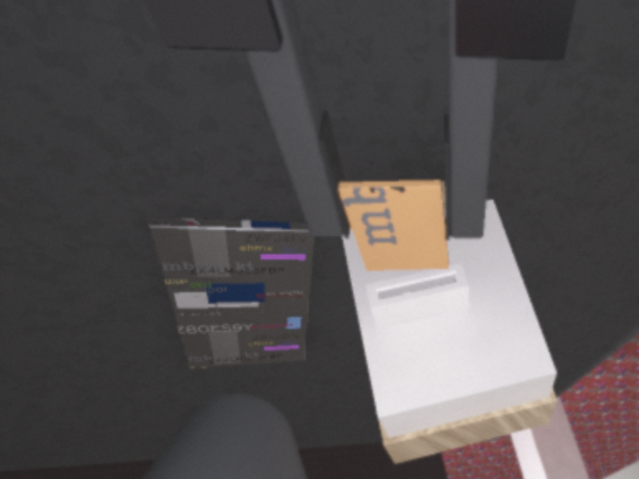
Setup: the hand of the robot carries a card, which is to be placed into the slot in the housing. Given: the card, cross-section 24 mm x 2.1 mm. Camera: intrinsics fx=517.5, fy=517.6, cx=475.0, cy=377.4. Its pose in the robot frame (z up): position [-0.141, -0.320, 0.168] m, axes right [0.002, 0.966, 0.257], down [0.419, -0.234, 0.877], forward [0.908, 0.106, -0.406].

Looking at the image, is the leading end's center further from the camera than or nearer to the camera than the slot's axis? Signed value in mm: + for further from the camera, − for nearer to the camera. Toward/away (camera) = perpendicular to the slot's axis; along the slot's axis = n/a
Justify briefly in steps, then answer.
Leading end at (407, 267), slot at (416, 285)
Gap along the axis ≈ 11.2 mm
Pushed straight in, it lands at (412, 289)
Its miss has a component of 3.1 px nearer to the camera
Scale that way ≈ 2.67 px/mm
Offset = 3.1 / 2.67 = 1.2 mm
Answer: -1.2

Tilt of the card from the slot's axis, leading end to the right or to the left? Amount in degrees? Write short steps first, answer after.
Leading end at (407, 267)
30 mm back along its center line: (391, 190)
If it were straight, that would be at (391, 190)
The difference has a component of 0.0 px to the right
At about 4.21 px/mm, that's 0.0 / 4.21 = 0.0 mm
Its tail end leans asin(0.0 / 30) = 0° that way
Answer: 0 deg

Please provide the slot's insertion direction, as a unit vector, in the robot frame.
[1.00, 0.01, 0.00]

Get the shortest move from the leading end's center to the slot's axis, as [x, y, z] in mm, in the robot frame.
[0.0, 1.6, -1.1]

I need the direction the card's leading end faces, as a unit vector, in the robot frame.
[1.00, 0.01, 0.00]

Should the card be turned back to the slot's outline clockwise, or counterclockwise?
counterclockwise

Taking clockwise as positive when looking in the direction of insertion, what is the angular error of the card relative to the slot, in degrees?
14°
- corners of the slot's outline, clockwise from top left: (377, 290), (454, 273), (456, 280), (378, 298)
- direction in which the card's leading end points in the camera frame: [0.02, 0.42, 0.91]
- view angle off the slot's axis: 35 deg
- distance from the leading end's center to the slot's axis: 1.9 mm
